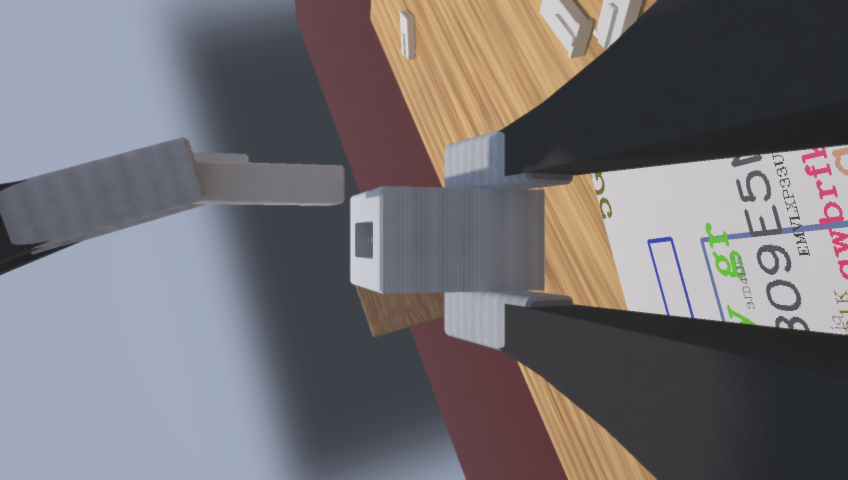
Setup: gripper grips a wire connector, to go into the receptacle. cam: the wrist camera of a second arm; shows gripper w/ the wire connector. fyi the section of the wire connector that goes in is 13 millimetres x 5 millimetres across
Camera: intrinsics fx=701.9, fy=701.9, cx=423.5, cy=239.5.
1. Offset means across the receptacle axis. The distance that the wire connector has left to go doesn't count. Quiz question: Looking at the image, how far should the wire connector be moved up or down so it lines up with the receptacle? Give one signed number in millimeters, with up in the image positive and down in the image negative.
-7.6 mm

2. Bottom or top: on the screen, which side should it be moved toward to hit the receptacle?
bottom

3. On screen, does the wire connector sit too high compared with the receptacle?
Yes

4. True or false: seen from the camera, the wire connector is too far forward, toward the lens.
True

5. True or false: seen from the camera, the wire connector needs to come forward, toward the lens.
False

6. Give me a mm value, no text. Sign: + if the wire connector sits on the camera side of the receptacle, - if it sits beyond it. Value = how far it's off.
4.4
